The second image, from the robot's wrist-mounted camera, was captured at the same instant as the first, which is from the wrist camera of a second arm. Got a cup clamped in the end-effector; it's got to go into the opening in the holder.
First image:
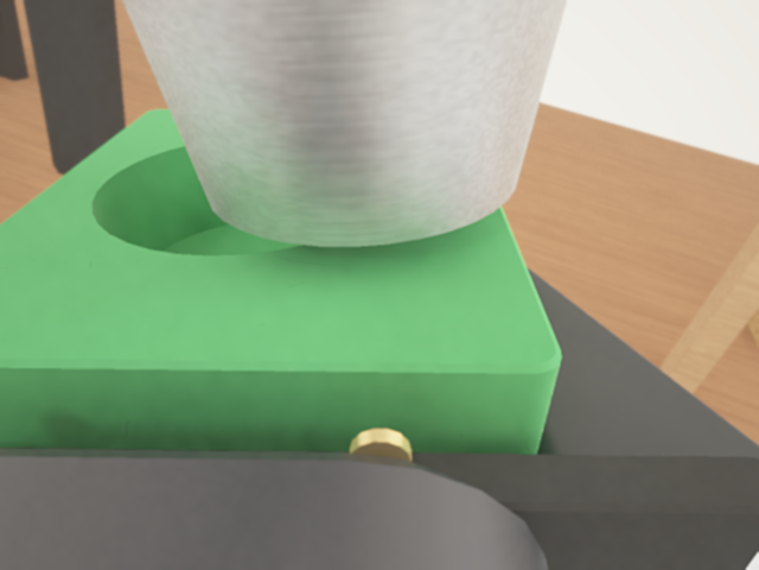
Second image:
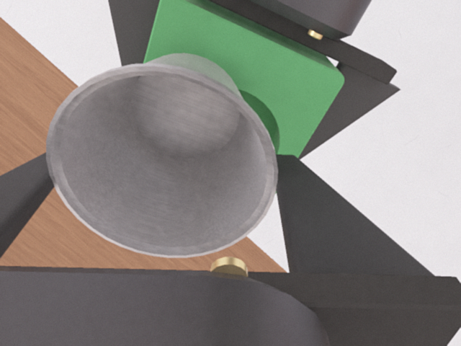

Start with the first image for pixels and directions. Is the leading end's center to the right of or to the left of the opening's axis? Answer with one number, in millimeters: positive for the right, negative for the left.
16.3

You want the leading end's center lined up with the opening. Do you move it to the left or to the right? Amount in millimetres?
16.3 mm left

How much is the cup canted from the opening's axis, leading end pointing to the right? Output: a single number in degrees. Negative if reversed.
3

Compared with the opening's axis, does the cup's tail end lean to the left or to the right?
left

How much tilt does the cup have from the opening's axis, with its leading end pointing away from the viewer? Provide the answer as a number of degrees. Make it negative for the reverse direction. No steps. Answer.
-2

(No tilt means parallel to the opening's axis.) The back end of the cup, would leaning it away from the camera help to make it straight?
No

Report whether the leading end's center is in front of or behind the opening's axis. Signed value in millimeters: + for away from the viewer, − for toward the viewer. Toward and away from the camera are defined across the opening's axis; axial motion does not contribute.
-10.9

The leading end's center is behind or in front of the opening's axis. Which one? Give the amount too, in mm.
10.9 mm in front
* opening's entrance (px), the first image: (248, 182)
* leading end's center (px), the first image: (362, 174)
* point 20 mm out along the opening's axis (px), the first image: (228, 41)
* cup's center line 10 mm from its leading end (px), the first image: (357, 98)
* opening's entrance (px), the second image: (224, 141)
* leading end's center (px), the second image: (186, 111)
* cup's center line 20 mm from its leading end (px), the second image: (177, 137)
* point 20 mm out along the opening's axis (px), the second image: (220, 167)
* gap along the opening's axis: 4.8 mm
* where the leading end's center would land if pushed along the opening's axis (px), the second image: (188, 106)
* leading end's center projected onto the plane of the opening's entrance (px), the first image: (362, 206)
